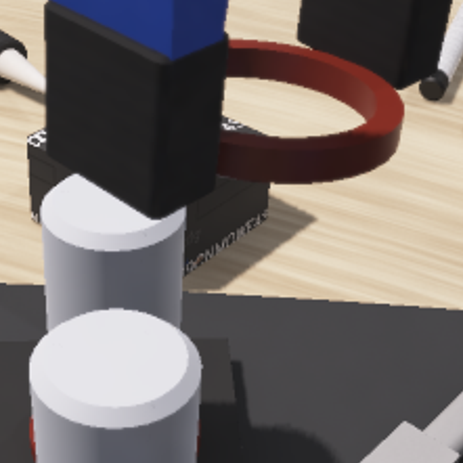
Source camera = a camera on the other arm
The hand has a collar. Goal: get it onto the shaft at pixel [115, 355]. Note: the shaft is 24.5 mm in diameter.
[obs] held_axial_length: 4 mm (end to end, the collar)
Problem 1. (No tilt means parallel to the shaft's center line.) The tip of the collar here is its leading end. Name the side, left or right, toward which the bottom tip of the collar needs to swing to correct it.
right
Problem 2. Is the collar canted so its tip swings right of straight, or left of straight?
Left
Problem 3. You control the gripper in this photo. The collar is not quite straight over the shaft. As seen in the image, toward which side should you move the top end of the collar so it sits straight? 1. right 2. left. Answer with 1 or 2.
2
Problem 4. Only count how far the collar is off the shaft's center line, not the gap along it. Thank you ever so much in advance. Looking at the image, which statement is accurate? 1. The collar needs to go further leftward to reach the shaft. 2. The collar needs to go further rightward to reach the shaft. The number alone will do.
1
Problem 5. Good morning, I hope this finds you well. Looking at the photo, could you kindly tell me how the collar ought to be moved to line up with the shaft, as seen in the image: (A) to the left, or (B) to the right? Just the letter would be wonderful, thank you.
A
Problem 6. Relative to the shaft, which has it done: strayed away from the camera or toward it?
away
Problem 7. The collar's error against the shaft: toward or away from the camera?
Away
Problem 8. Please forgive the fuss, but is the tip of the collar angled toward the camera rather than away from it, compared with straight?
Yes
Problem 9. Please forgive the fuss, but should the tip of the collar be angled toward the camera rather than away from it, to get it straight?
No
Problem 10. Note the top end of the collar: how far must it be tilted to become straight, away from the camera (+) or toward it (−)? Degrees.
-6°
